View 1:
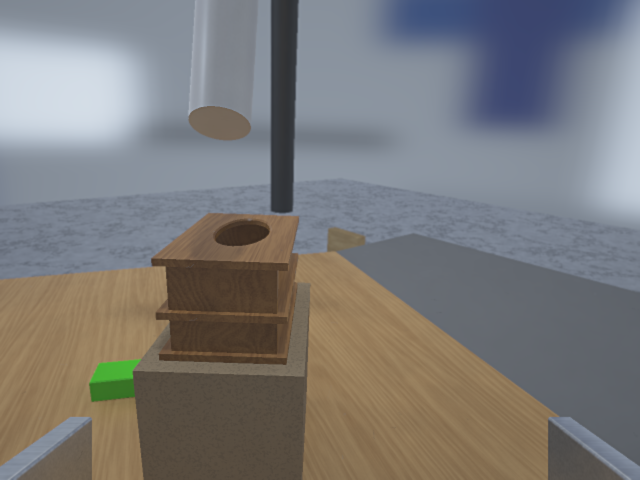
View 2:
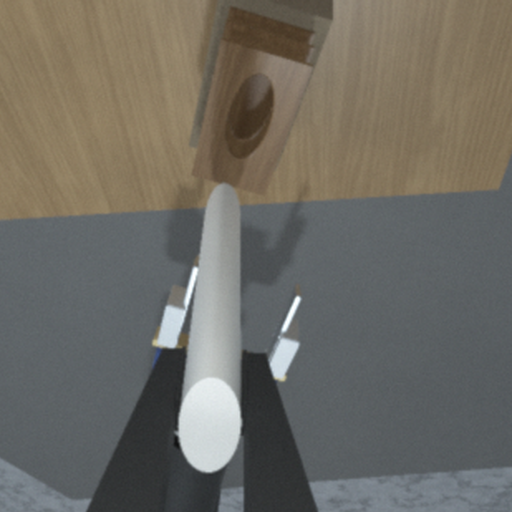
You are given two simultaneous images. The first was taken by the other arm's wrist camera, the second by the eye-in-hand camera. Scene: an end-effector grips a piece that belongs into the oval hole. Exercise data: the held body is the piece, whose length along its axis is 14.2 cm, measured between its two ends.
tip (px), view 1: (220, 125)
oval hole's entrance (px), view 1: (243, 230)
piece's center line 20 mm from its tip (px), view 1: (224, 58)
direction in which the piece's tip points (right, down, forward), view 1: [-0.06, 1.00, 0.01]
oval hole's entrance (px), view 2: (248, 120)
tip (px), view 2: (222, 223)
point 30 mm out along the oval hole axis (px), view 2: (242, 155)
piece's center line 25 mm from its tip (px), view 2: (220, 246)
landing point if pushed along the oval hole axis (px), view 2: (231, 175)
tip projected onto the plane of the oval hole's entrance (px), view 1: (224, 254)
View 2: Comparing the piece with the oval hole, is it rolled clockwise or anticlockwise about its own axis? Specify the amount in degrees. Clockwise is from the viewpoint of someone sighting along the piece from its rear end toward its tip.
anticlockwise, 12°
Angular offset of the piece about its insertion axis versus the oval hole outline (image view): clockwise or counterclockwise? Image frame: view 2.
counterclockwise
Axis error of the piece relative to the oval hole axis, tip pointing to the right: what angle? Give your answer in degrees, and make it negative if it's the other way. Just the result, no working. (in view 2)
-3
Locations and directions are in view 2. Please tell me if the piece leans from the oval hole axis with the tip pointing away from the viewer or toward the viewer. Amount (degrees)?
away, 15°
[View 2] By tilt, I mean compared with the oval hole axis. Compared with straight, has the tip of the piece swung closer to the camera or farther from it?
farther
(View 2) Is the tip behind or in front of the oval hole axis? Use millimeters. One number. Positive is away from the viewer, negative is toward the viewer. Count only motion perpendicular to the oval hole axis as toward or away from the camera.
30.6
